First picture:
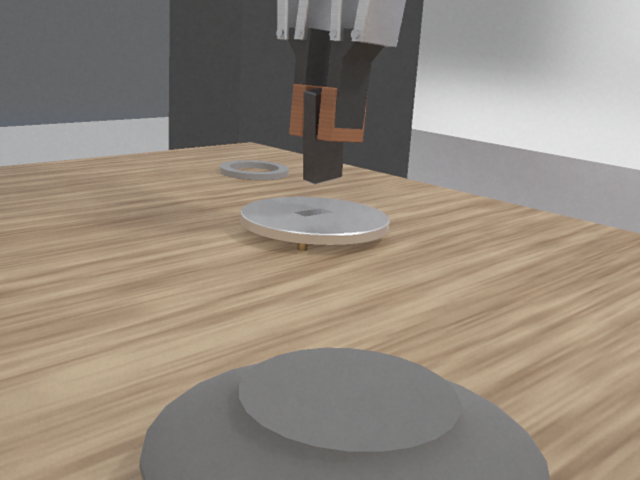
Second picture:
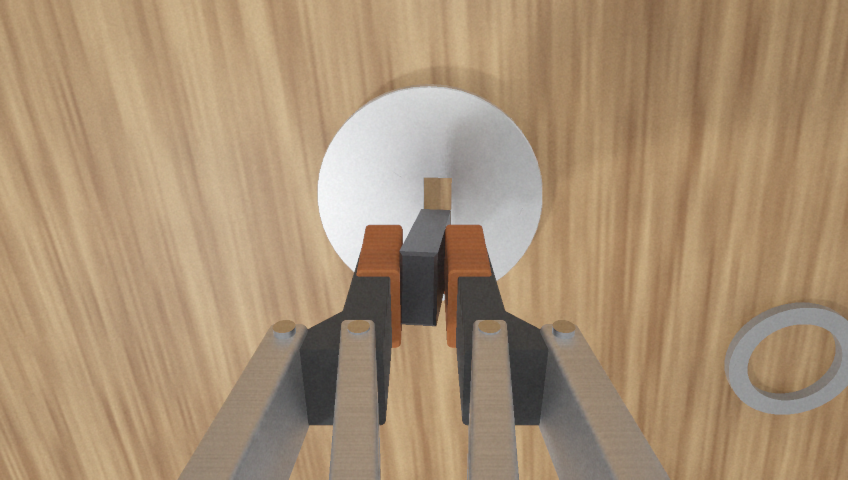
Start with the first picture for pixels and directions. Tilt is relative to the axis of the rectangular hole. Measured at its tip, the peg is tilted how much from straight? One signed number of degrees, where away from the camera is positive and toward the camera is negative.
+7°
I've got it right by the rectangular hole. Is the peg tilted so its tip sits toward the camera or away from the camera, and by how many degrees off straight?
Tip away from the camera, 7°
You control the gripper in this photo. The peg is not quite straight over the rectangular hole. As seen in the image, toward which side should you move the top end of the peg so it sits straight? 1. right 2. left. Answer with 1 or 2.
1
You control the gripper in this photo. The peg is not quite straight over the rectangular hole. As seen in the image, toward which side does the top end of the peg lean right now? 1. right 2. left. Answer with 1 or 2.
2
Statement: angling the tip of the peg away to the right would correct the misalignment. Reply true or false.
false
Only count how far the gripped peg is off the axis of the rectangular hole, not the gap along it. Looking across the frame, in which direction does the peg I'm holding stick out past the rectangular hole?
To the right.
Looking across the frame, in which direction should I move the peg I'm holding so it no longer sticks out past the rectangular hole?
To the left.
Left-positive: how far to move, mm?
3.9 mm
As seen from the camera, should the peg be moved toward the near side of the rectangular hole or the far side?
near
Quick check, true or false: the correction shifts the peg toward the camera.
True
